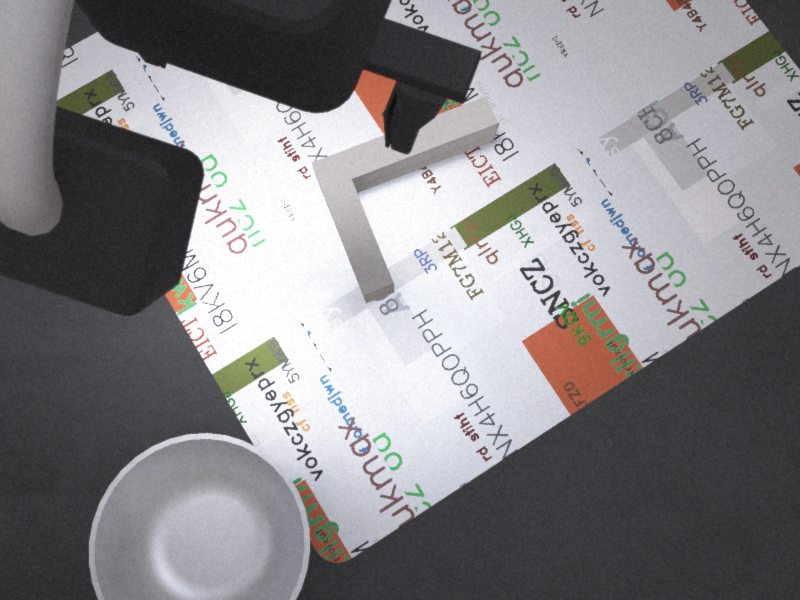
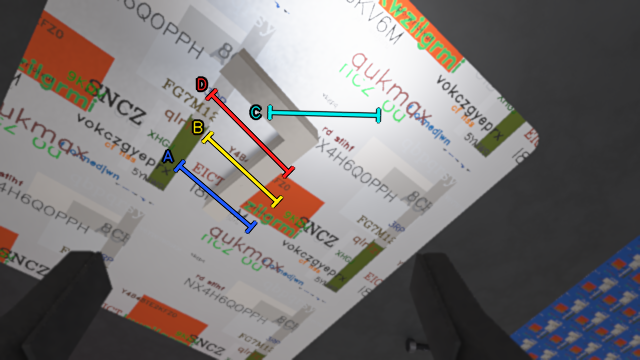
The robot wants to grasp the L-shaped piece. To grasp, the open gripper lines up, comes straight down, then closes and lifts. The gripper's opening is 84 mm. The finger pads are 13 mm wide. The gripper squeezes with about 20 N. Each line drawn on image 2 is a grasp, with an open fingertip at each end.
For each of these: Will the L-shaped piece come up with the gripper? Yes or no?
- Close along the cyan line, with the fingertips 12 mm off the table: No
